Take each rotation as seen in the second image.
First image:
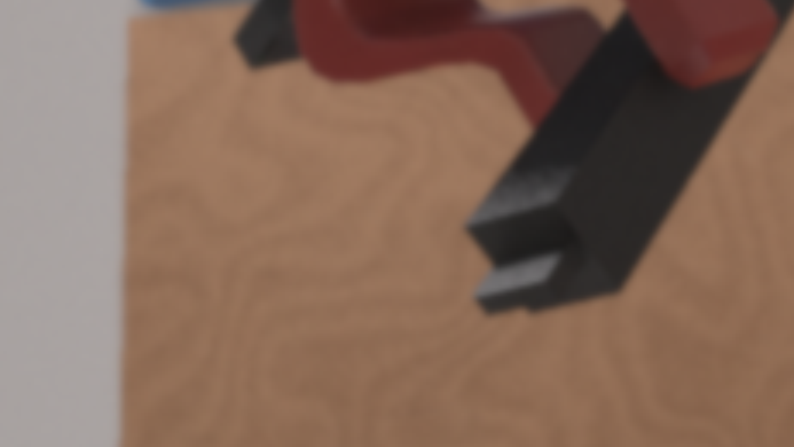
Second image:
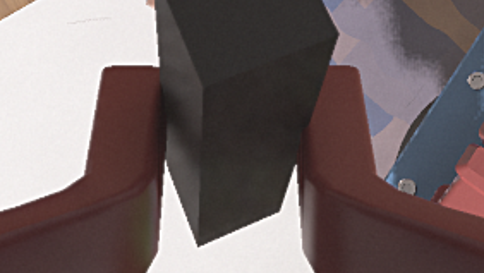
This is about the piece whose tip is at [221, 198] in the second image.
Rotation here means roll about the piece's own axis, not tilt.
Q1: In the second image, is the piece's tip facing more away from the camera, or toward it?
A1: Away
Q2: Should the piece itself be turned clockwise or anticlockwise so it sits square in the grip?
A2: Clockwise
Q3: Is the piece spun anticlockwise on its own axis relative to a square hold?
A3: Yes
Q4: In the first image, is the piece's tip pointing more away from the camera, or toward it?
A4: Toward
